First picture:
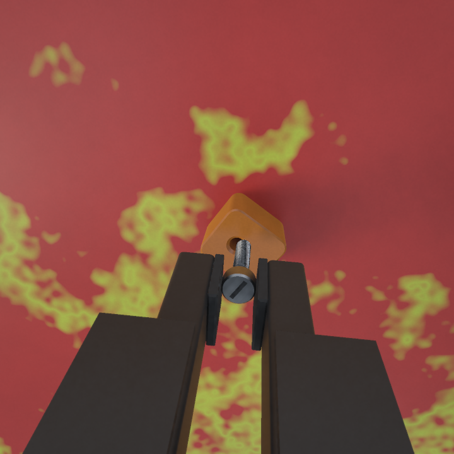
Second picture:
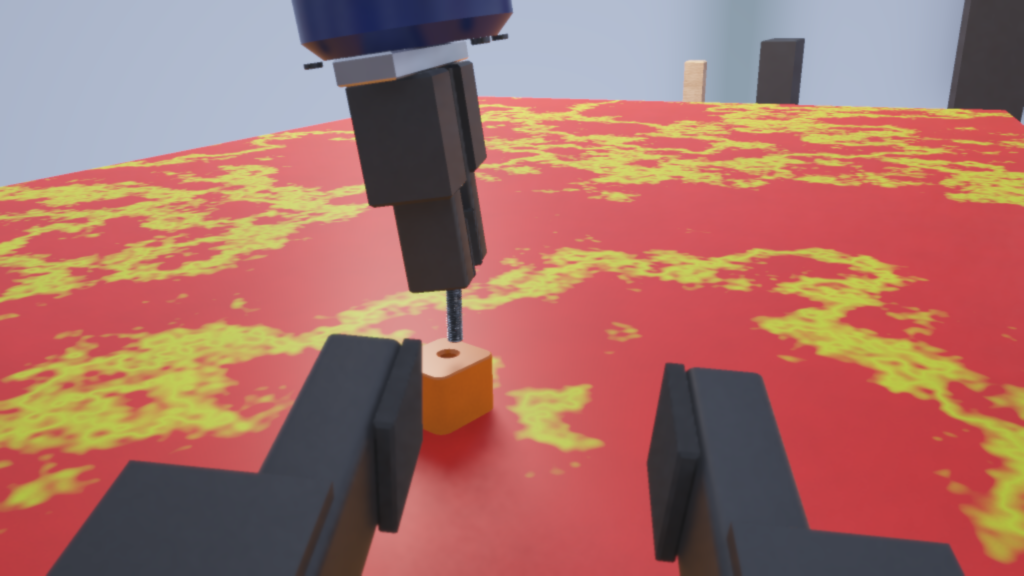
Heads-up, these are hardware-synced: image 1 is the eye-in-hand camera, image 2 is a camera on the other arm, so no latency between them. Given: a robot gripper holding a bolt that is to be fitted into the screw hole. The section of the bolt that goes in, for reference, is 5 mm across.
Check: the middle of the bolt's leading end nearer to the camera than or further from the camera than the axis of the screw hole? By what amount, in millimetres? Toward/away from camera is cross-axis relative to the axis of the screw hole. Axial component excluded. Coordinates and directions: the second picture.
3 mm nearer
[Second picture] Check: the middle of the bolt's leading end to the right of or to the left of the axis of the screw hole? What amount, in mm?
2 mm right
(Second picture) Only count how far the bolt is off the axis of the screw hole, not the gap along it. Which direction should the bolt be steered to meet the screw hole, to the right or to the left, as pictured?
It should be steered to the left.
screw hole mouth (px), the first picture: [236, 245]
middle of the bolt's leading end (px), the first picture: [243, 245]
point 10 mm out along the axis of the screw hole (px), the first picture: [235, 258]
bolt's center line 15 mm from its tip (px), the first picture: [241, 267]
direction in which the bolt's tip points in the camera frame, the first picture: [0.10, -0.38, 0.92]
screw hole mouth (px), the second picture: [448, 353]
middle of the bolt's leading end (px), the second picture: [455, 340]
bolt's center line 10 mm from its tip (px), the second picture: [454, 309]
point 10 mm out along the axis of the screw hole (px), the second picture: [446, 323]
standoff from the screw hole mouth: 6 mm
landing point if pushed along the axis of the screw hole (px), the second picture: [456, 357]
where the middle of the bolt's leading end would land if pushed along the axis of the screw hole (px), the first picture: [244, 238]
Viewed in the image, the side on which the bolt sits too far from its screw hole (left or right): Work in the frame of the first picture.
Right
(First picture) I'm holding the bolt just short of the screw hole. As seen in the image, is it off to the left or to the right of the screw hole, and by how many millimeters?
To the right, 2 mm
